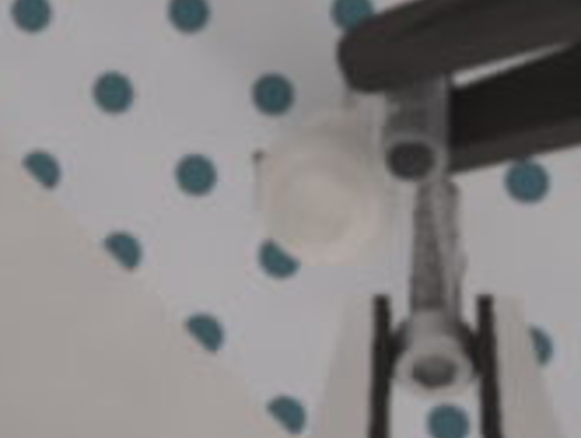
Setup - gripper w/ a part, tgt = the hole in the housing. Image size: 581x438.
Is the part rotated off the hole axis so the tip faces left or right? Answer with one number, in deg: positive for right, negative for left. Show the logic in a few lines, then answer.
Tip at x=437, y=194
20 mm back along its center line: x=435, y=307
If it were straight, that would be at x=439, y=312
The difference has a component of 4.1 px left
At about 8.93 px/mm, that's 4.1 / 8.93 = 0.5 mm
Its tail end leans asin(0.5 / 20) = 1° that way, so its tip points right
So: 1

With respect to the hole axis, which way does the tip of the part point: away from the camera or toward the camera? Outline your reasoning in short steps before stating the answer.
If it were straight, the part would be seen about 41° from end-on
It's seen about 38° from end-on
Its tail end leans 41 - 38 = 3° toward the camera, so its tip points away from the camera
So: away

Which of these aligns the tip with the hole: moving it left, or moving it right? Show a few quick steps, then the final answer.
Tip at x=437, y=194, hole at x=410, y=161
Gap along the axis ≈ 5.0 mm
Pushed straight in, it lands at x=437, y=168
Its miss has a component of 27.0 px right
Scale that way ≈ 7.76 px/mm
Offset = 27.0 / 7.76 = 3.5 mm
So: left
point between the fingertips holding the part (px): x=433, y=316
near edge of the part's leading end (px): x=438, y=175
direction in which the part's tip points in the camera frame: [0.04, -0.43, 0.90]
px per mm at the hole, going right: 7.8
